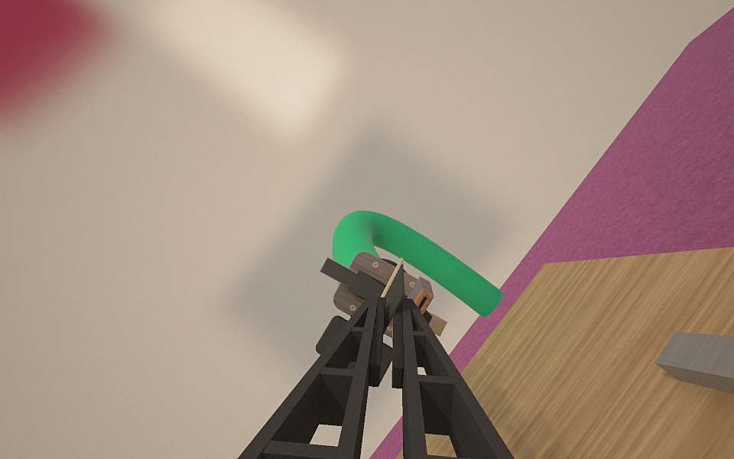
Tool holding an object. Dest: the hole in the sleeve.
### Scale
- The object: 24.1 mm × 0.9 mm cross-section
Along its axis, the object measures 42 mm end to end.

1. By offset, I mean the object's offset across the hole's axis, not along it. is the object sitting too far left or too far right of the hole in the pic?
too far left
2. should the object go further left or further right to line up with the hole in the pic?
further right
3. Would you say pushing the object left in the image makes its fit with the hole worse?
Yes
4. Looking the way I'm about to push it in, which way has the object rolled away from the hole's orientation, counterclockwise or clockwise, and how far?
Counterclockwise, 2°.
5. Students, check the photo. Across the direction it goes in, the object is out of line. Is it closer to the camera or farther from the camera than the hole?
Closer
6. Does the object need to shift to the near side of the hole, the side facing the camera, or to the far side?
far
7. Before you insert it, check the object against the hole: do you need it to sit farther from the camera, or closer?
Farther
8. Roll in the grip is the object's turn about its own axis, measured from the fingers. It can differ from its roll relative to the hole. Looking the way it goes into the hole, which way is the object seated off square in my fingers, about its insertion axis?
Clockwise
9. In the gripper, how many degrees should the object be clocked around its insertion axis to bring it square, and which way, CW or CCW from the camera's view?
24° CCW
